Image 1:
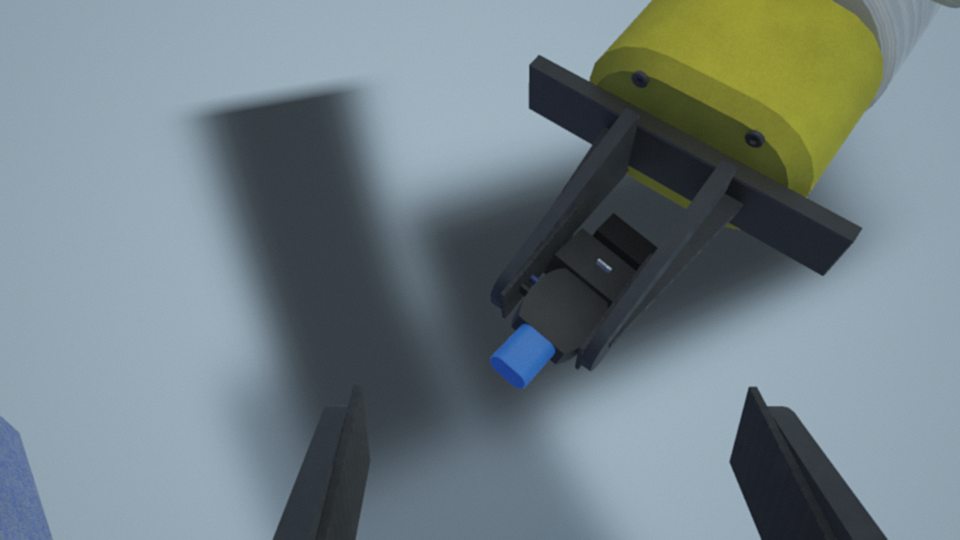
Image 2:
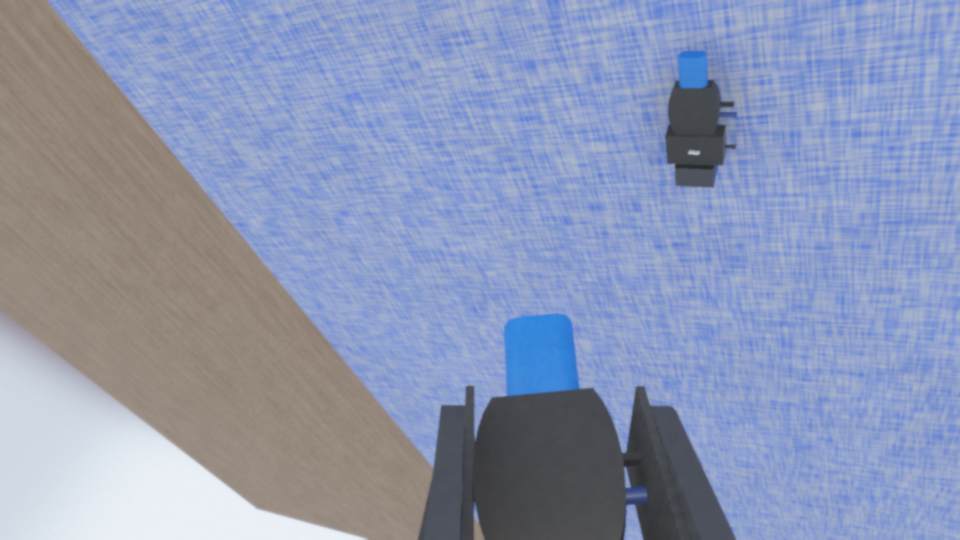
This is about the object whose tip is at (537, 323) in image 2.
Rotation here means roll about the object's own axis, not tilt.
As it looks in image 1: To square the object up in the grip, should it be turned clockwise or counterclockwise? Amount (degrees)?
10° counterclockwise
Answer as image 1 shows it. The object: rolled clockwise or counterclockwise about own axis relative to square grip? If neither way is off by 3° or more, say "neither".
clockwise
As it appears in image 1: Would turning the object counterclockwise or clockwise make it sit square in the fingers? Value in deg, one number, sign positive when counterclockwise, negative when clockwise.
10
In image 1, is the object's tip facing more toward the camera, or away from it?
toward
